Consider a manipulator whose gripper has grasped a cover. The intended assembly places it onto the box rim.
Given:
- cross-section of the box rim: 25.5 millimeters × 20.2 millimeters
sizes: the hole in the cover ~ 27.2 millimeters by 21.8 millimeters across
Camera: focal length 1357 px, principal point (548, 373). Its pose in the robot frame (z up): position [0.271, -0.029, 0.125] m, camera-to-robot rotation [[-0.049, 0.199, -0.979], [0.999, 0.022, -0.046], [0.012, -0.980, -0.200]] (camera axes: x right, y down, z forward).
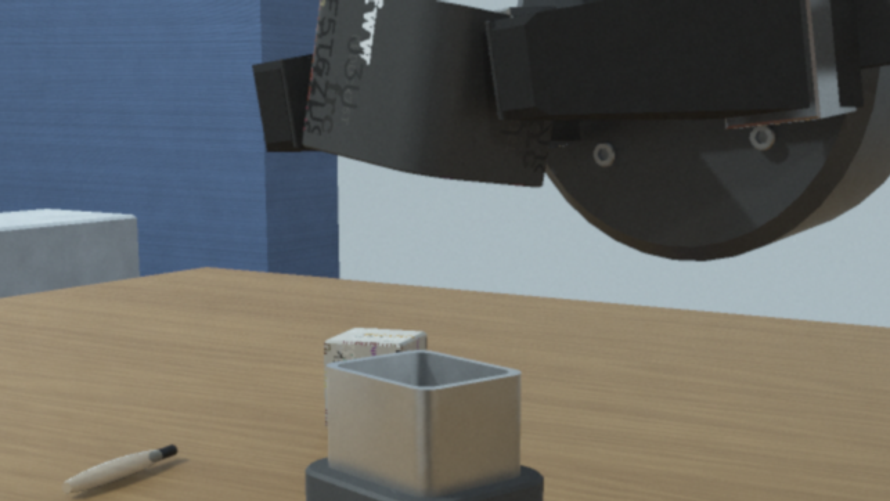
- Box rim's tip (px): (423, 368)
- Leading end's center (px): (421, 166)
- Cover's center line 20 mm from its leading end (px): (442, 27)
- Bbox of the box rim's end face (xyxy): [318, 348, 529, 391]
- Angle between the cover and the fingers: 81°
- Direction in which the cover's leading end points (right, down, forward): [-0.16, 0.97, 0.20]
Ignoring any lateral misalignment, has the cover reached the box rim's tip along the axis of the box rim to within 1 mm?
No
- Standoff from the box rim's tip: 30 mm
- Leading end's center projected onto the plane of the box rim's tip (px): (423, 368)
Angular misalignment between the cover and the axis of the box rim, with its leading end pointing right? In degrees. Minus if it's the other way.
-9
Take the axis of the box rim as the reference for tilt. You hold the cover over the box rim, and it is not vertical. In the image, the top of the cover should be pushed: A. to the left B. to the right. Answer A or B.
A
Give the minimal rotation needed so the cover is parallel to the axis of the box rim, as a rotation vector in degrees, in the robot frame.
[9, 0, 0]
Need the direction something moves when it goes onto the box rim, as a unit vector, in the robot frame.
[0.00, 0.00, -1.00]
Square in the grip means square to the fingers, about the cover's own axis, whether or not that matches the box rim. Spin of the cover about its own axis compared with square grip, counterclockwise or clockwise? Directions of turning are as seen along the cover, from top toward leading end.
Clockwise
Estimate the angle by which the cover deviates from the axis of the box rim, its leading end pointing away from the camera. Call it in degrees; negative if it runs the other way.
1
